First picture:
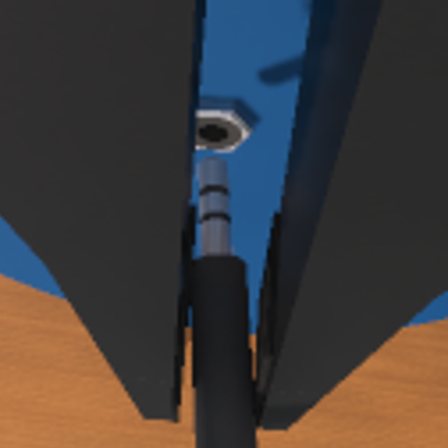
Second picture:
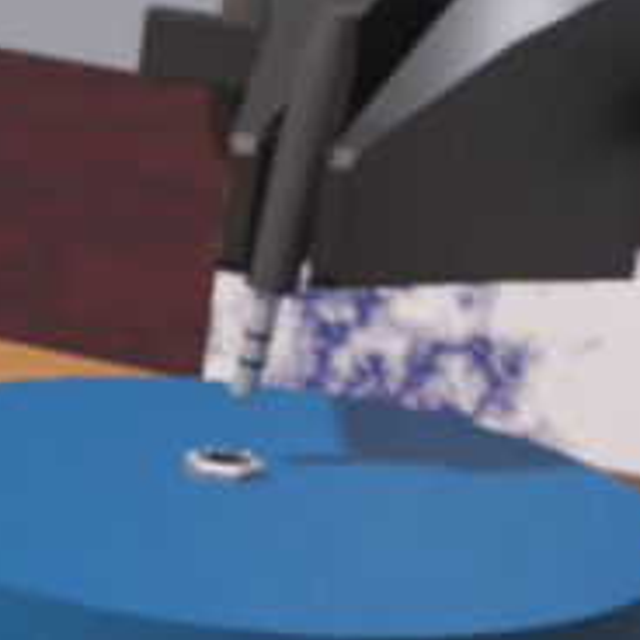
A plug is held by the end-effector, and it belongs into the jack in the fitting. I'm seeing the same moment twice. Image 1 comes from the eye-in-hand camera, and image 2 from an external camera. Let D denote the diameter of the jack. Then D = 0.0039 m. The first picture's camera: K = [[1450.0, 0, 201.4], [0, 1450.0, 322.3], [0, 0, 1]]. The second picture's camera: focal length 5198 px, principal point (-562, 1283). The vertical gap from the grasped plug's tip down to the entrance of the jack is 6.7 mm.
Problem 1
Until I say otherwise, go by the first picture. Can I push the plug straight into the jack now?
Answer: No. Tilt the plug's back end 7° to the left, pivoting on its leading end. Shift the plug 4 mm further from the camera. Then push it straight in.
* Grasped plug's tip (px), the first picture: (212, 161)
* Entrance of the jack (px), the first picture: (212, 133)
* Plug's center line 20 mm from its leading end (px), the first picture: (219, 315)
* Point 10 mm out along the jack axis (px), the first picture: (206, 204)
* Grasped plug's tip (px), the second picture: (242, 397)
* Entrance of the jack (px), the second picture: (224, 458)
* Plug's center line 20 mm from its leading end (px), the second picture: (282, 240)
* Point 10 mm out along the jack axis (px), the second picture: (235, 378)
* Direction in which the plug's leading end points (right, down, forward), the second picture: [-0.17, 0.87, 0.46]
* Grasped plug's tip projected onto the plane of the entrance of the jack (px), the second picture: (235, 450)
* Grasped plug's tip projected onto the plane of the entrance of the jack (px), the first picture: (216, 113)
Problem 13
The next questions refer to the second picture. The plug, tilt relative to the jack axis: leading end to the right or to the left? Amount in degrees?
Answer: 7° left
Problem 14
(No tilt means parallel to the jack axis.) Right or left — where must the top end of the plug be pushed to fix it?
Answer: It must be pushed to the left.
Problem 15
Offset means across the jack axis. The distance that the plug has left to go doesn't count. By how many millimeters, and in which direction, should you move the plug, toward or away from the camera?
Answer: 4 mm toward the camera
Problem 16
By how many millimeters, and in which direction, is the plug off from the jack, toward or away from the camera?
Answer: 4 mm away from the camera
